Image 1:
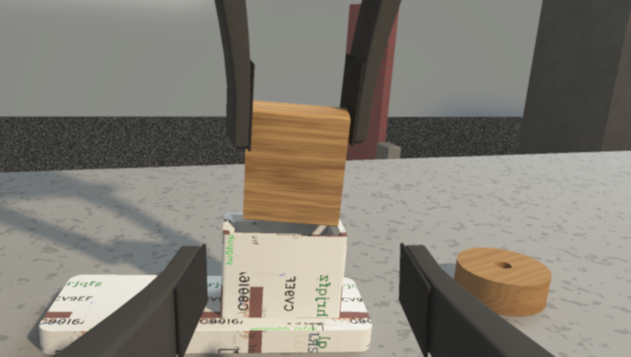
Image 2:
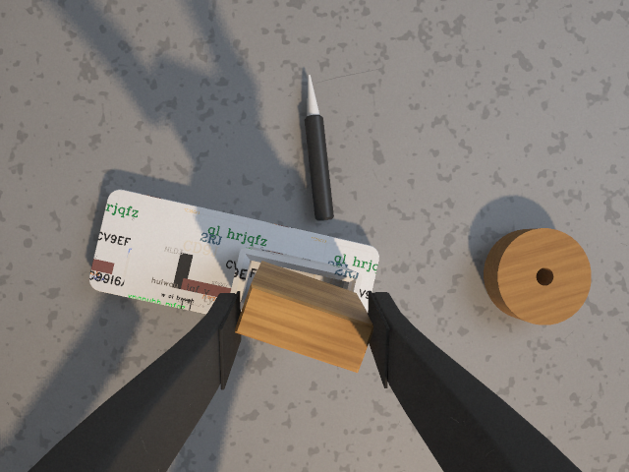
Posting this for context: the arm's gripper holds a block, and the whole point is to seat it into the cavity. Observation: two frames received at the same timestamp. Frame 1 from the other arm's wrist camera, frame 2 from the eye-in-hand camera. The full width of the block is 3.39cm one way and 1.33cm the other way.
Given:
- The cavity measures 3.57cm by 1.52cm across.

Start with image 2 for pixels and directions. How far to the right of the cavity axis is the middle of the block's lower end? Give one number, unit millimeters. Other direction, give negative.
+2.5

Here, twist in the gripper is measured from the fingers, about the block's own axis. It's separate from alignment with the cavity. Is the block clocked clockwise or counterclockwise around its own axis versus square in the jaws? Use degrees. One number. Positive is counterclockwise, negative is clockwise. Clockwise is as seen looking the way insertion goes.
-20

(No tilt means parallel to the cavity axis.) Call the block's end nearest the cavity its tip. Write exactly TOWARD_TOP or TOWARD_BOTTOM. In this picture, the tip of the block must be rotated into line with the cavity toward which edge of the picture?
TOWARD_BOTTOM

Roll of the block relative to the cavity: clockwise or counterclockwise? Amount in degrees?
Clockwise, 7 deg

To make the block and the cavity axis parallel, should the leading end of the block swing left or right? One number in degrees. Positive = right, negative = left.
-1

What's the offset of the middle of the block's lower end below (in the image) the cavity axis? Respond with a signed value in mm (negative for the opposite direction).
+0.3
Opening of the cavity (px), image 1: (284, 224)
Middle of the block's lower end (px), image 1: (291, 215)
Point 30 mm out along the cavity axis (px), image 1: (288, 143)
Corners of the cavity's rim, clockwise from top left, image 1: (234, 216), (329, 218), (335, 232), (234, 230)
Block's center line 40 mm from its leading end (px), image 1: (299, 109)
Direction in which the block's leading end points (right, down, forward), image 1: [-0.08, 0.93, 0.37]
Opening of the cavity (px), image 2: (295, 292)
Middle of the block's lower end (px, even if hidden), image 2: (302, 294)
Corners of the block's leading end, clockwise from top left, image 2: (263, 262), (353, 293), (341, 325), (251, 295)
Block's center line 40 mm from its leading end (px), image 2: (305, 329)
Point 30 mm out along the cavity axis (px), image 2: (297, 304)
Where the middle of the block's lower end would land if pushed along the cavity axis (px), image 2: (302, 293)
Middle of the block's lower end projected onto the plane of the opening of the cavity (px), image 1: (290, 224)
